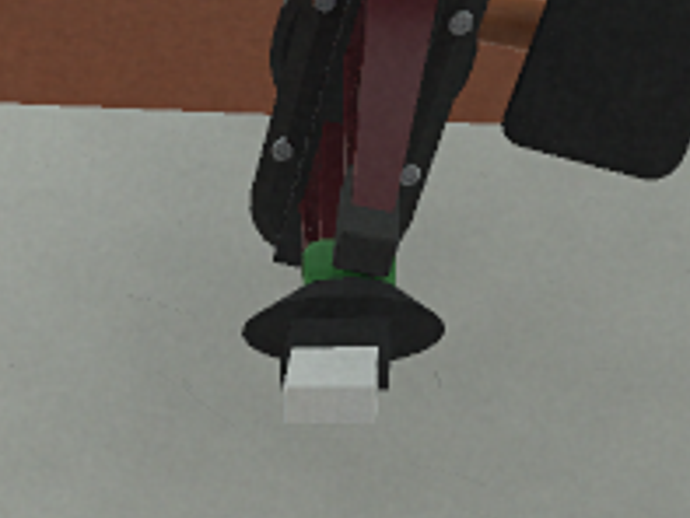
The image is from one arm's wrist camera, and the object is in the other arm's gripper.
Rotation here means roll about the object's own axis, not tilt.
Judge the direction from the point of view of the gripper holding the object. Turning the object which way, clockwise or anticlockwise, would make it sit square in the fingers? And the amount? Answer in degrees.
Anticlockwise, 17°
